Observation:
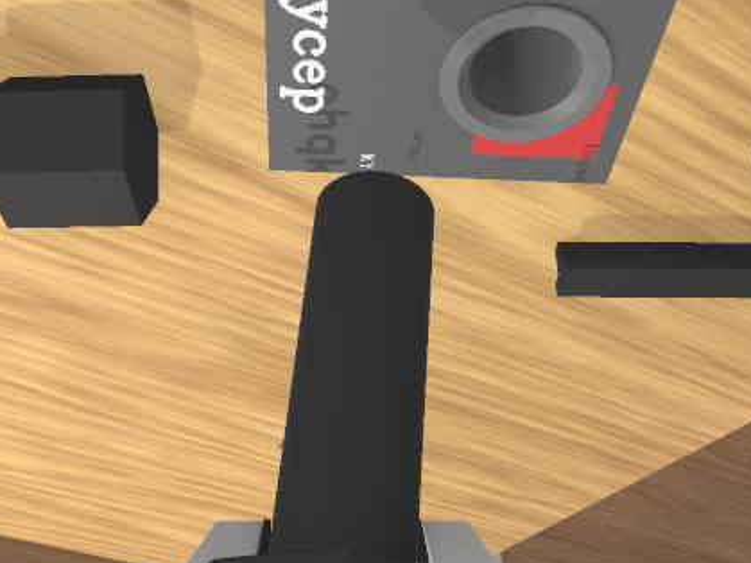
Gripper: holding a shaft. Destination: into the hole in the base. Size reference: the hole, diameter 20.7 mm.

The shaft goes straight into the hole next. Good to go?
No. Swing the shaft's rear end 4° right, pivoting on its tip. Move the shaft 28 mm right and 1 mm to the near side. Then push it straight in.
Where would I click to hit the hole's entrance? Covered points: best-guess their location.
[525, 80]
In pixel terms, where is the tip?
[375, 212]
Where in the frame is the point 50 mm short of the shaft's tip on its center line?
[350, 476]
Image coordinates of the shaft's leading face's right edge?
[434, 211]
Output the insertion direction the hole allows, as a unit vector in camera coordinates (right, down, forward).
[0.02, -0.84, 0.55]
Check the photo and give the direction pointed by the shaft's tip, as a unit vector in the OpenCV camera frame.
[0.09, -0.84, 0.54]
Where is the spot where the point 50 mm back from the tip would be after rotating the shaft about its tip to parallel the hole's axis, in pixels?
[375, 477]
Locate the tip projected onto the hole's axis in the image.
[540, 195]
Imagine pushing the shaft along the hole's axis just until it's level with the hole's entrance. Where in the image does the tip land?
[374, 99]
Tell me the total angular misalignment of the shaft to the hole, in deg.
4°
